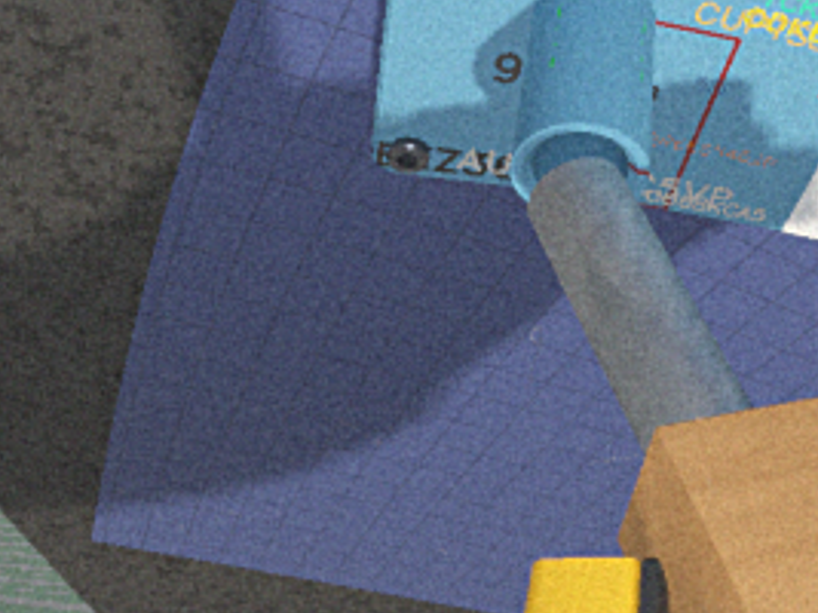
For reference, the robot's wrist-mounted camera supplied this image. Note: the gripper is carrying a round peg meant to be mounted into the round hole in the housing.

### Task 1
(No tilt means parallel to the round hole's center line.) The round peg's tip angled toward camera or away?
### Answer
away
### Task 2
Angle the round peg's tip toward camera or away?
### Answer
toward
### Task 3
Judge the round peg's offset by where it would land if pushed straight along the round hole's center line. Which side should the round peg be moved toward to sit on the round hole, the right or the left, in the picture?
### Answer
right
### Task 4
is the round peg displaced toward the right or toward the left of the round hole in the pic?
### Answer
toward the left
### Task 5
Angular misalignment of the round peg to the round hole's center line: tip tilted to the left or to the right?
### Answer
Left
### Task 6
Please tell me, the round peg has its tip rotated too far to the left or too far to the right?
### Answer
Too far to the left.
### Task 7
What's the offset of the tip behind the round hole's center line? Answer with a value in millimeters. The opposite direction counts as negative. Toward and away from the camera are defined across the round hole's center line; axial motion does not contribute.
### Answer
-3
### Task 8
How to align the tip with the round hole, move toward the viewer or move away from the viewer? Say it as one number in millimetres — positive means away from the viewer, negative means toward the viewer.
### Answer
3
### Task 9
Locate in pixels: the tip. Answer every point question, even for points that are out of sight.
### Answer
[572, 190]
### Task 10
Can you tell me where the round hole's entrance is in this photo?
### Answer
[579, 172]
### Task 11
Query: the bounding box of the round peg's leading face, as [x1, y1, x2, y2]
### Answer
[534, 159, 609, 219]
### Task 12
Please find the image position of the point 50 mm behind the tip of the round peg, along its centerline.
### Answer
[778, 585]
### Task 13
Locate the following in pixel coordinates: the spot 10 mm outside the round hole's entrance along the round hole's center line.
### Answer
[574, 239]
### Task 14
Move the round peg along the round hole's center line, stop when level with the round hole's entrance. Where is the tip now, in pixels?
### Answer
[575, 151]
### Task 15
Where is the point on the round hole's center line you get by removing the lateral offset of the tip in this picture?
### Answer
[576, 210]
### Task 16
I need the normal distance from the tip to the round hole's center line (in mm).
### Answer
3 mm
